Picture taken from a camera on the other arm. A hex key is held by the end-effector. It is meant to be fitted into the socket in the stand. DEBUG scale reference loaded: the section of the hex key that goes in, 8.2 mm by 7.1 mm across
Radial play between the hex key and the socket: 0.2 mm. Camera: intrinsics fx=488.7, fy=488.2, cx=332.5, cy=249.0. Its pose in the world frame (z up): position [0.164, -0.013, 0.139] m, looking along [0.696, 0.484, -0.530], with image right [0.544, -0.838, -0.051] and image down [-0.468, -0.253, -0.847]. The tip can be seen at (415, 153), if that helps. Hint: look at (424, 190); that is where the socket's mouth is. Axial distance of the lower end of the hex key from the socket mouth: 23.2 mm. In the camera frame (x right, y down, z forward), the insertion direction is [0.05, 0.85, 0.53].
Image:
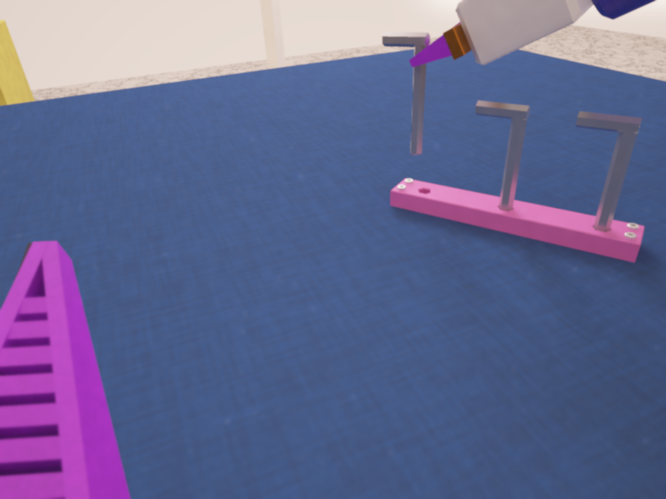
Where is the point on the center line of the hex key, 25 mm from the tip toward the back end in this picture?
(417, 114)
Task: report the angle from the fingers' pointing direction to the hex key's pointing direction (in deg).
64
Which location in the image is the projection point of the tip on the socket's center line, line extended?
(426, 157)
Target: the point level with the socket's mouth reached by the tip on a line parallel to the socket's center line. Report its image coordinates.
(414, 186)
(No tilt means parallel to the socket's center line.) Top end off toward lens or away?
away
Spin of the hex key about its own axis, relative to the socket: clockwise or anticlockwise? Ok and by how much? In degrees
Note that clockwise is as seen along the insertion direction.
Hard to tell from this view: somewhere between 22 deg clockwise and 15 deg anticlockwise. A closer look or another angle would help.
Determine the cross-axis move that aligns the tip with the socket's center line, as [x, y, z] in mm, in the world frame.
[-3.3, -9.0, 0.0]
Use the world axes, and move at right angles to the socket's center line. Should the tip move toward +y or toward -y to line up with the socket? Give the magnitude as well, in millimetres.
9.0 mm -y
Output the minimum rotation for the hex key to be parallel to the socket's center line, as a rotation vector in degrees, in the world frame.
[1, -4, 0]
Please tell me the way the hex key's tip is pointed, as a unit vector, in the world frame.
[-0.07, -0.02, -1.00]
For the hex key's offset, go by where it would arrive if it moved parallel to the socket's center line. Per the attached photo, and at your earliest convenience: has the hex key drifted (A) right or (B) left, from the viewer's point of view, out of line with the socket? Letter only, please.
B
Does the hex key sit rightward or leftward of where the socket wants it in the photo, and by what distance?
Leftward, 6.9 mm
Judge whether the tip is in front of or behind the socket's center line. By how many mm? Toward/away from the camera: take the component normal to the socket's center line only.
6.6 mm behind
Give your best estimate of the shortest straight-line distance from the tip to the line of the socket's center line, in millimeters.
9.5
